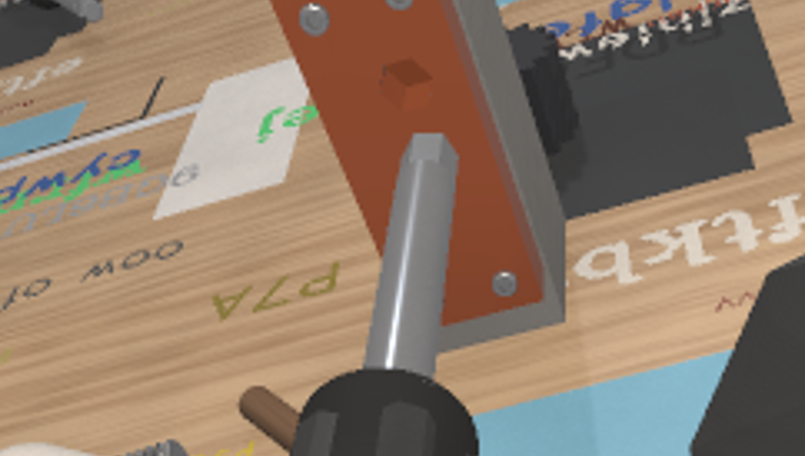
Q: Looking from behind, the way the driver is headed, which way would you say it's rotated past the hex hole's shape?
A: Clockwise.
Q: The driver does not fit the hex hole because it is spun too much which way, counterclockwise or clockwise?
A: clockwise
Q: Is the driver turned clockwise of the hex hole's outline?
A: Yes.
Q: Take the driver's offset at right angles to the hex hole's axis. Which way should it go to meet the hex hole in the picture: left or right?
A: Left
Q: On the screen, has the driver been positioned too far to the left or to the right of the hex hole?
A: It has been positioned too far to the right.
